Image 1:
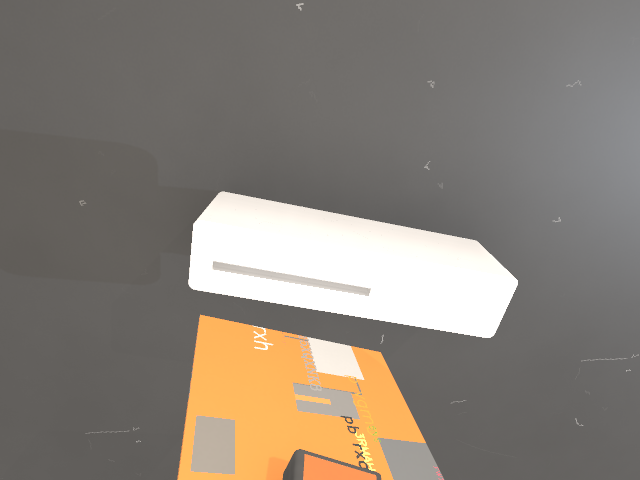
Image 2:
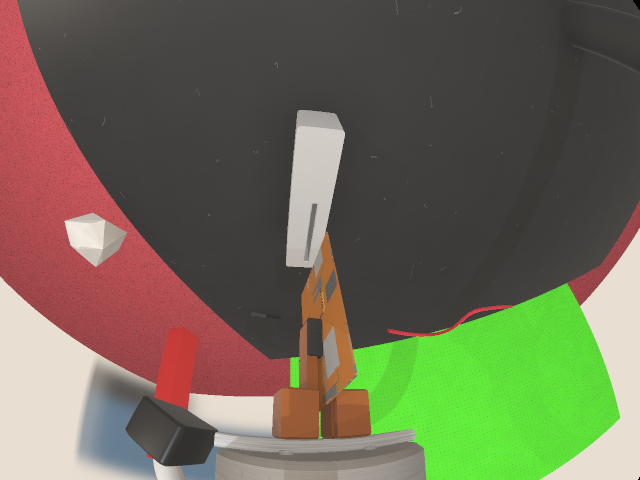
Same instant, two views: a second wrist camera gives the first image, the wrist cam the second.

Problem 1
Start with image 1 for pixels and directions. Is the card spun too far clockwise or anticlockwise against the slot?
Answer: clockwise
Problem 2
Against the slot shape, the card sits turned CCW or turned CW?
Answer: CW
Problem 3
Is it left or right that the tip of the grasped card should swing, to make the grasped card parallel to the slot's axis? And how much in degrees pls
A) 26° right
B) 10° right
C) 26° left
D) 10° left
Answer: B
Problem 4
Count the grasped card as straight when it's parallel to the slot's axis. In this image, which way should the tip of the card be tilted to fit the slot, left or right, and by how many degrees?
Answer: Right, 10 degrees
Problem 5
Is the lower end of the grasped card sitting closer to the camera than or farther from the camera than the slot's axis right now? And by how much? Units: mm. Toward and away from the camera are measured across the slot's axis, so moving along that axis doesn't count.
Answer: farther, 0.8 mm
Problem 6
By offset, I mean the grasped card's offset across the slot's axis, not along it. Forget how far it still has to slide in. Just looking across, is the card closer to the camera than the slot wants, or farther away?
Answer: farther away
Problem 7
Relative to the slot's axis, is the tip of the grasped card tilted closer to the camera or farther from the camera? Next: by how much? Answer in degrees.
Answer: closer, 2°
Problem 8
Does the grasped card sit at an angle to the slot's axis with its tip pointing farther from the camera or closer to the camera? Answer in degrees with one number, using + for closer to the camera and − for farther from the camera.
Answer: +2
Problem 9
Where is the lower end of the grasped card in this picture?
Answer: [297, 335]
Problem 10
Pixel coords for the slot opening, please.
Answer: [292, 280]
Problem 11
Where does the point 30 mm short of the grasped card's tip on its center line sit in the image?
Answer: [317, 424]
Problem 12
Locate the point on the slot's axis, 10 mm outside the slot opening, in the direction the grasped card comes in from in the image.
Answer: [291, 294]
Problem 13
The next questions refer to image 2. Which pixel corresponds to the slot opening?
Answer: [310, 235]
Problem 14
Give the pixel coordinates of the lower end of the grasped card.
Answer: [313, 267]
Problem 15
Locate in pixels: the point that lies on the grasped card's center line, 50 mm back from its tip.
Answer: [320, 333]
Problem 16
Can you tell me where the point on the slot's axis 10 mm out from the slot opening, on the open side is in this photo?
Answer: [310, 245]
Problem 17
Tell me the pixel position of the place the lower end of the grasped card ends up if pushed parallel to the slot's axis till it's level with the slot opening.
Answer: [311, 233]
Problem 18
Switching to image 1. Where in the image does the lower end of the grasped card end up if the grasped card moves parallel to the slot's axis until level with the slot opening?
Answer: [300, 282]
